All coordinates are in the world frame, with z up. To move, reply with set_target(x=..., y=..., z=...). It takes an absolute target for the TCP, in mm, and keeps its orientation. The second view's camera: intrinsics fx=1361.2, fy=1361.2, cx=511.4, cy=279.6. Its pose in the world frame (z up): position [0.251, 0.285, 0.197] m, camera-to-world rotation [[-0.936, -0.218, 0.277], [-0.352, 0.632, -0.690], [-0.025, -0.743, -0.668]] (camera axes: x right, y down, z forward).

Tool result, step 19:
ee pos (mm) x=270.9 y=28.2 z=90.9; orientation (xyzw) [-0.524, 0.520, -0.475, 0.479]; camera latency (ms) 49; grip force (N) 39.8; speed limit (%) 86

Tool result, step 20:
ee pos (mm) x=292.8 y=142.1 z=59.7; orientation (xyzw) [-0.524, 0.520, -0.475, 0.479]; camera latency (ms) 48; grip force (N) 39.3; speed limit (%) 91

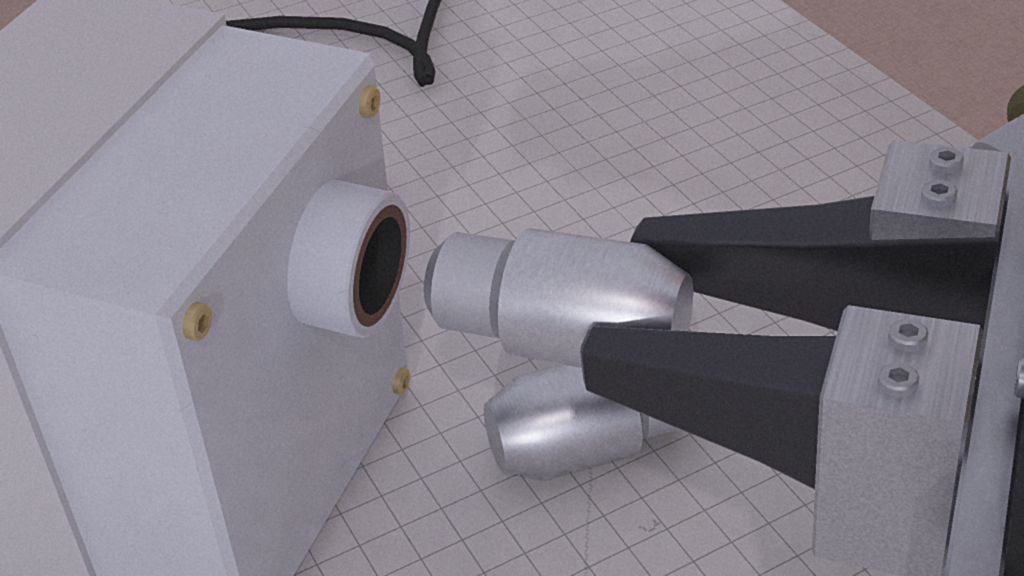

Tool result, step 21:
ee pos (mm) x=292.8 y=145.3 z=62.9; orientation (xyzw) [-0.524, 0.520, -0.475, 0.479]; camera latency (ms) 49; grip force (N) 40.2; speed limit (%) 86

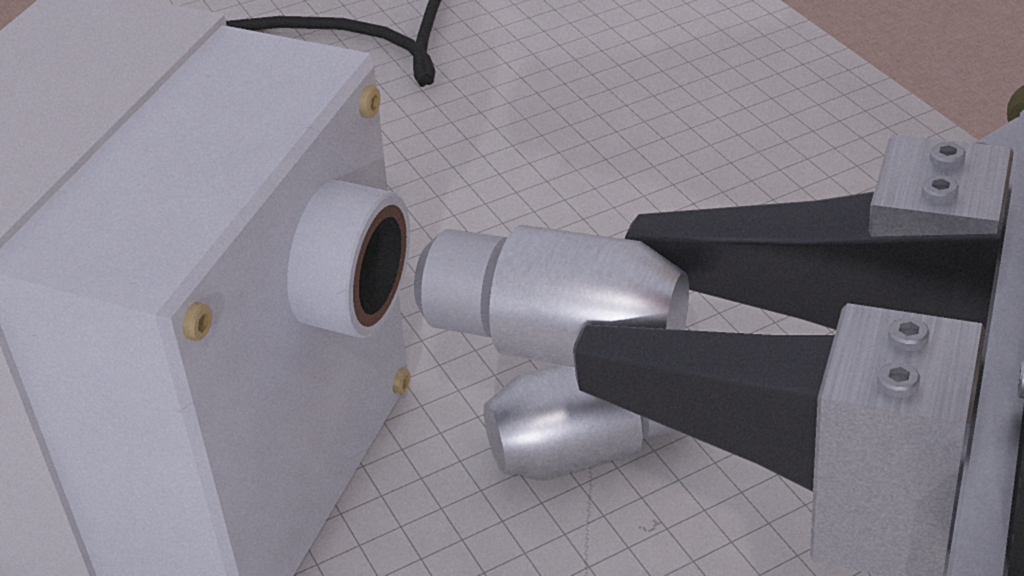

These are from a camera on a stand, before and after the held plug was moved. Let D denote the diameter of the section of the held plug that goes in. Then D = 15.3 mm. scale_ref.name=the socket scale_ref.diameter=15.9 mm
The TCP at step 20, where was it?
x=292.8 y=142.1 z=59.7
